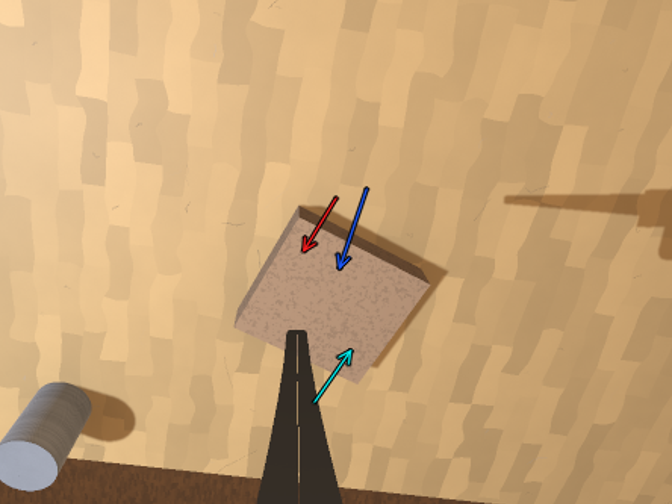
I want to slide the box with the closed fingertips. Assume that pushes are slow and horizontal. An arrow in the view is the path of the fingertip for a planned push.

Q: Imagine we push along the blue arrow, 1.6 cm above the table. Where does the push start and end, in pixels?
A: From (366, 188) to (339, 267)

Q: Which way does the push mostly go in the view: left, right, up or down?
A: down

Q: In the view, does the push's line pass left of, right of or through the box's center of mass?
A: Through it

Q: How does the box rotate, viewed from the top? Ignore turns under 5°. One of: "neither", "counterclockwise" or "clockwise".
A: neither
